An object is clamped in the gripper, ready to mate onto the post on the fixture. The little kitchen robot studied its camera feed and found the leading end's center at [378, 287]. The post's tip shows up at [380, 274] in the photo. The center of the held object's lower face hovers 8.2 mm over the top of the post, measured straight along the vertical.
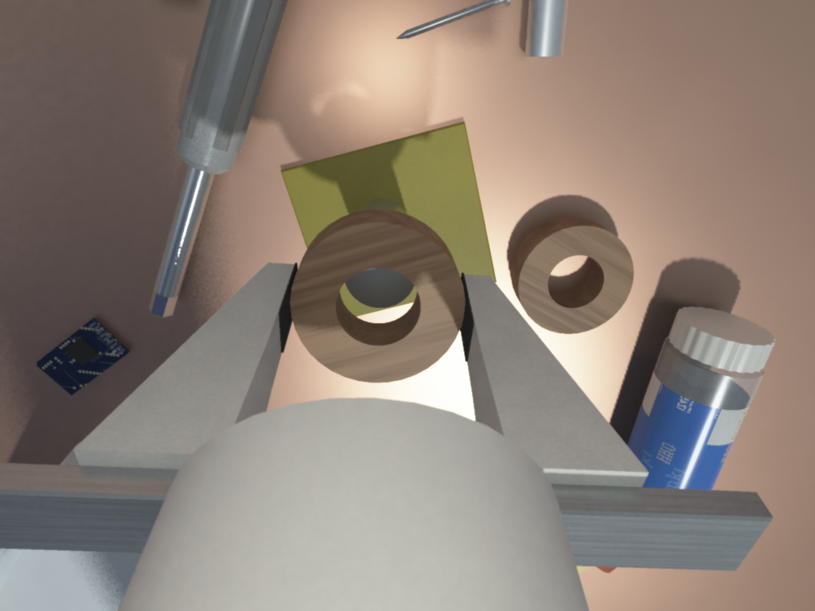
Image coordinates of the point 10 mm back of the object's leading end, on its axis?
[378, 301]
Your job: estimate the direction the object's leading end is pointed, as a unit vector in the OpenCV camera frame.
[-0.05, -0.40, 0.92]
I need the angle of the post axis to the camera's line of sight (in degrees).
20°
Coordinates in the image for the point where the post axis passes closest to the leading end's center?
[379, 284]
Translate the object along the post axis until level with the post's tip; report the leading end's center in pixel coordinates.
[379, 277]
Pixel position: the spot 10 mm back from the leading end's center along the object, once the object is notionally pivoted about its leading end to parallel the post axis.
[378, 301]
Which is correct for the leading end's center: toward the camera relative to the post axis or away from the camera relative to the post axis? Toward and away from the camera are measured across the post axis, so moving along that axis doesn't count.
Away
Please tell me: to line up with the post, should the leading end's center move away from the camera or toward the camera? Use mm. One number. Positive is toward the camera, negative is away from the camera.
+1.0
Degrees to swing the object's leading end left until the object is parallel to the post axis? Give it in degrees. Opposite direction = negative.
-1
